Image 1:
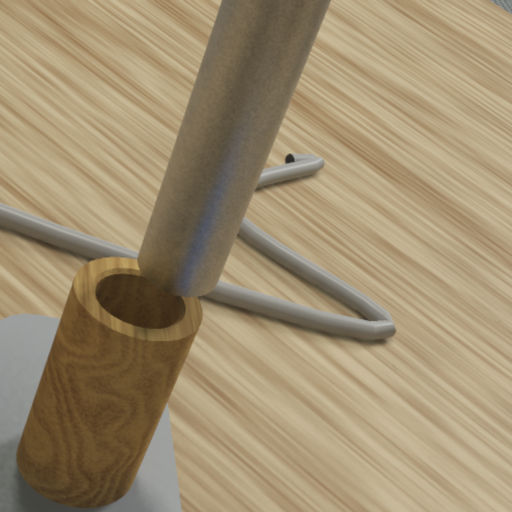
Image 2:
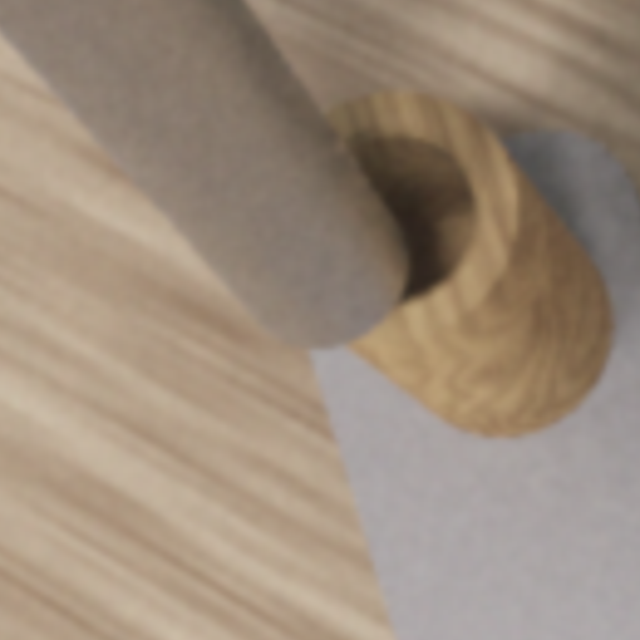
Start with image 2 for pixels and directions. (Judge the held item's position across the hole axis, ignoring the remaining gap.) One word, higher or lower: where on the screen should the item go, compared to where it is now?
higher

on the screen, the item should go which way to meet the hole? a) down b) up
b

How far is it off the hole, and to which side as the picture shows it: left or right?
4 mm to the left

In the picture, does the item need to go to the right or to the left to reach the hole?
It needs to go to the right.

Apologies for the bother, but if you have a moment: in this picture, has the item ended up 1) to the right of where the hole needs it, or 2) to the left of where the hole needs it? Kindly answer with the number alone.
2

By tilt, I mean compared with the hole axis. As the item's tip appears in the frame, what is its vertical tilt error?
Tip tilted down

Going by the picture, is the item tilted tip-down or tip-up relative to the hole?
tip-down

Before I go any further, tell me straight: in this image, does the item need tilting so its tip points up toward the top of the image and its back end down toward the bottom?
Yes
